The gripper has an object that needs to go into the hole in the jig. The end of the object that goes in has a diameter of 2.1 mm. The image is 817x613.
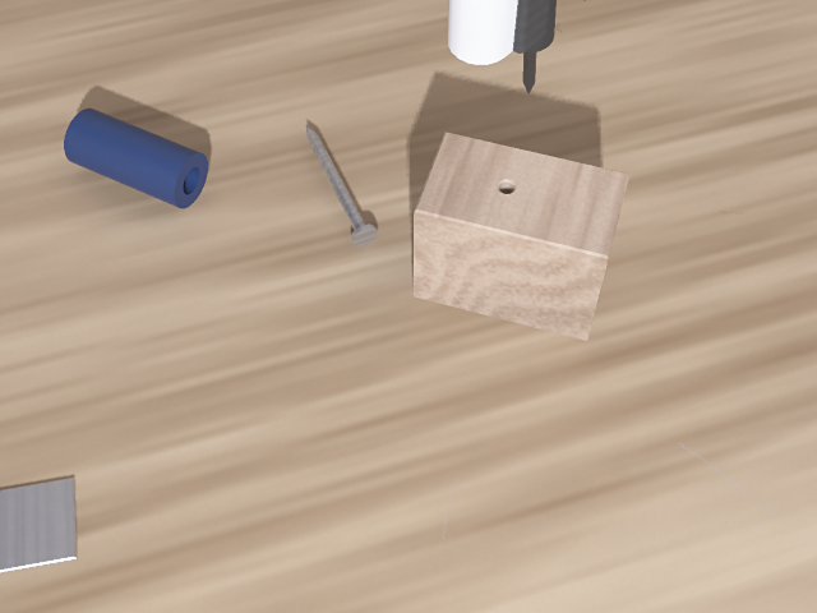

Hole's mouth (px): (506, 186)
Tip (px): (528, 93)
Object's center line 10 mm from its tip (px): (530, 53)
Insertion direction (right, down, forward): [0.00, 0.54, 0.84]
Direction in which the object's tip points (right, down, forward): [0.07, 0.48, 0.88]
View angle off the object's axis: 39 degrees
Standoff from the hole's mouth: 27.3 mm
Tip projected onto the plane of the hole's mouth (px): (516, 193)
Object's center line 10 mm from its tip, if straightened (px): (534, 50)

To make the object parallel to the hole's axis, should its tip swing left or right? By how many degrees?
Left, 3 degrees

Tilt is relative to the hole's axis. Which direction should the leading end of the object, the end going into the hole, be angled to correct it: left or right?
left

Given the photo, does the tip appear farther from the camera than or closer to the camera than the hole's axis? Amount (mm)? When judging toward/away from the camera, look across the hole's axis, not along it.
Closer, 1.4 mm

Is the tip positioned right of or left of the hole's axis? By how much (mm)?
Right, 2.0 mm

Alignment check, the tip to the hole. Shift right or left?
Left

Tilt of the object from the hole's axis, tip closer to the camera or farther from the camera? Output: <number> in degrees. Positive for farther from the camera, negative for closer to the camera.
5
